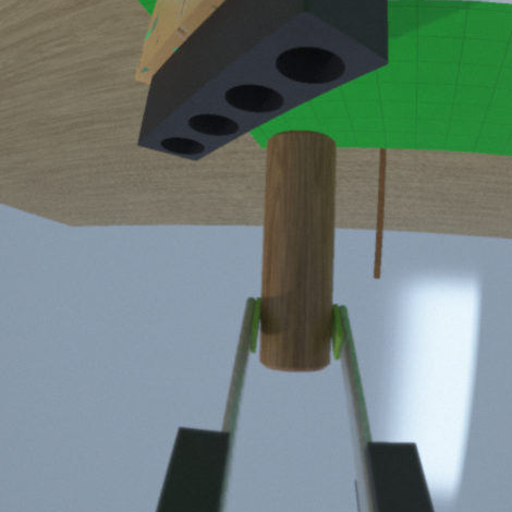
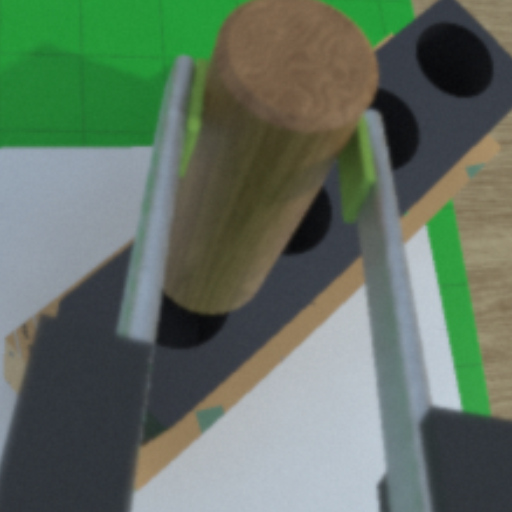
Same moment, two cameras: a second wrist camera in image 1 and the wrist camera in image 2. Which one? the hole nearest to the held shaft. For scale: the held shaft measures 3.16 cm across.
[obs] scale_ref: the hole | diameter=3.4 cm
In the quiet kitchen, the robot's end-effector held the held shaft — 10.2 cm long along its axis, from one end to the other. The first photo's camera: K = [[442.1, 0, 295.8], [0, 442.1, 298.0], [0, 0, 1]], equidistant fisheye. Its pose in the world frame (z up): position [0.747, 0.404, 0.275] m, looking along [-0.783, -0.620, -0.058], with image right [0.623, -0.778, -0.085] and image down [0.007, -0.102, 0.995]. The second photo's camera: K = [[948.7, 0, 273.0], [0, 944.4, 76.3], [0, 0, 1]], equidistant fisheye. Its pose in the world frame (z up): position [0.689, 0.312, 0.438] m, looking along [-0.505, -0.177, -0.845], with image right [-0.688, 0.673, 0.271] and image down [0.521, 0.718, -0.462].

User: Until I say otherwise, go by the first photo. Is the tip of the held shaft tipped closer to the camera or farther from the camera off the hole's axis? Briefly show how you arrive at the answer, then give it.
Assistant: If it were straight, the held shaft would be seen about 66° from end-on
It's seen about 71° from end-on
Its tail end leans 71 - 66 = 5° farther from the camera, so its tip points closer to the camera
So: Closer
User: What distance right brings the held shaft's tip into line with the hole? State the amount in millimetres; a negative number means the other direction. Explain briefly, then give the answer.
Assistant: Tip at x=301, y=140, hole at x=310, y=66
Gap along the axis ≈ 41.1 mm
Pushed straight in, it lands at x=308, y=65
Its miss has a component of 1.6 px left
Scale that way ≈ 2.07 px/mm
Offset = 1.6 / 2.07 = 0.8 mm
So: 0.8
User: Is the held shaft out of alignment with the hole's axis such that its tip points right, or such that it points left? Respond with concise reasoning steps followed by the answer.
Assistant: Tip at x=301, y=140
50 mm back along its center line: x=298, y=249
If it were straight, that would be at x=292, y=247
The difference has a component of 6.3 px right
At about 2.31 px/mm, that's 6.3 / 2.31 = 2.7 mm
Its tail end leans asin(2.7 / 50) = 3° that way, so its tip points left
So: Left
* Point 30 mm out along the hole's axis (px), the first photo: x=305, y=119
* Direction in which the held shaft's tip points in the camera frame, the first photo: [0.03, -1.00, -0.03]
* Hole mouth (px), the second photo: x=178, y=297
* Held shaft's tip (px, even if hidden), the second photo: x=207, y=262
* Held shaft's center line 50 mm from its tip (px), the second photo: x=244, y=180
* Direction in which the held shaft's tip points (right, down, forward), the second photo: [-0.23, 0.55, 0.80]
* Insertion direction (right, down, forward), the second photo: [-0.27, 0.46, 0.84]
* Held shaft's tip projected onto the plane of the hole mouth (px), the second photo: x=180, y=299
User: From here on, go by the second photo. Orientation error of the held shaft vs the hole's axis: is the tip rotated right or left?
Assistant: Right
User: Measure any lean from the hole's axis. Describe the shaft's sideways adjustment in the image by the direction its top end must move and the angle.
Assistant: Right, 2°
